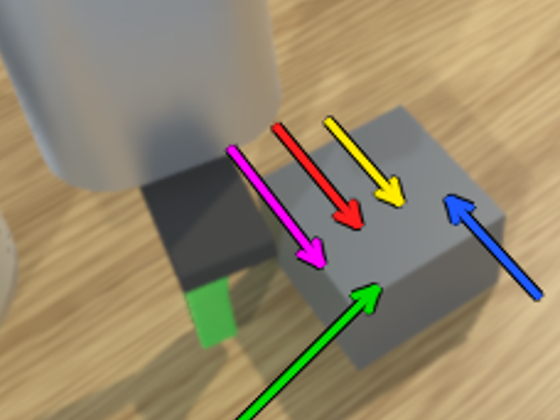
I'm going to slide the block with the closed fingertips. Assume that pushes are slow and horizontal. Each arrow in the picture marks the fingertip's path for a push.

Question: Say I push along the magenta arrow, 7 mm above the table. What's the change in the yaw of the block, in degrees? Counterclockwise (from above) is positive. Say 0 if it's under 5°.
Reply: 29
